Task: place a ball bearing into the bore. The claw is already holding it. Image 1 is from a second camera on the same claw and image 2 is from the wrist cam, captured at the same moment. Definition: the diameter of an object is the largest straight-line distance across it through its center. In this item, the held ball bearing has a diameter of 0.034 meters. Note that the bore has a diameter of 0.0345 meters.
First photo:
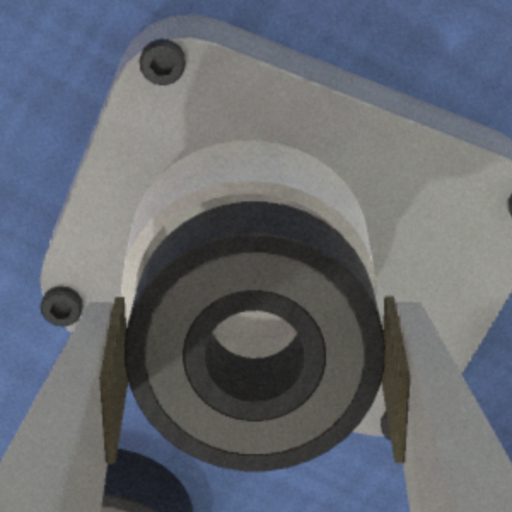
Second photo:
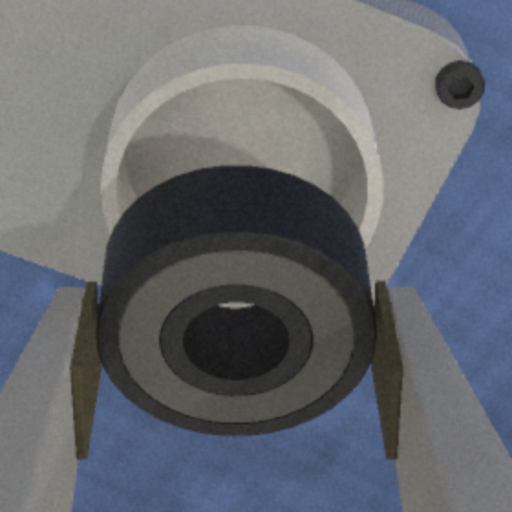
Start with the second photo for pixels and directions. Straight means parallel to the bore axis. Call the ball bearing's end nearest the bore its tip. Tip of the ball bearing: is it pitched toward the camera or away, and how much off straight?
Toward, 9°
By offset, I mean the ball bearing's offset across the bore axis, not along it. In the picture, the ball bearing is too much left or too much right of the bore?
Too much left
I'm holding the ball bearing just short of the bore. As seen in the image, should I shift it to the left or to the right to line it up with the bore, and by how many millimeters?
To the right, 1 mm
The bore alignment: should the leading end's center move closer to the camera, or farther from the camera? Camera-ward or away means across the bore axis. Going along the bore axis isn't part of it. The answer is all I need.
closer
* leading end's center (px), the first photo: [254, 316]
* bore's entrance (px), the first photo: [248, 294]
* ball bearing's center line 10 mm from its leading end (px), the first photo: [254, 346]
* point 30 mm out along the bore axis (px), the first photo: [248, 419]
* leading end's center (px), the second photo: [235, 270]
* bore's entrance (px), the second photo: [241, 194]
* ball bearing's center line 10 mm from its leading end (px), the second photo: [236, 324]
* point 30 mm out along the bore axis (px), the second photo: [243, 317]
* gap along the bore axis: 13 mm
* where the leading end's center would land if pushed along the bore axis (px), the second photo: [235, 222]
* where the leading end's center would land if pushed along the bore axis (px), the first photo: [254, 269]
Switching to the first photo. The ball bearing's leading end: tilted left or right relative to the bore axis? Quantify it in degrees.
0 deg
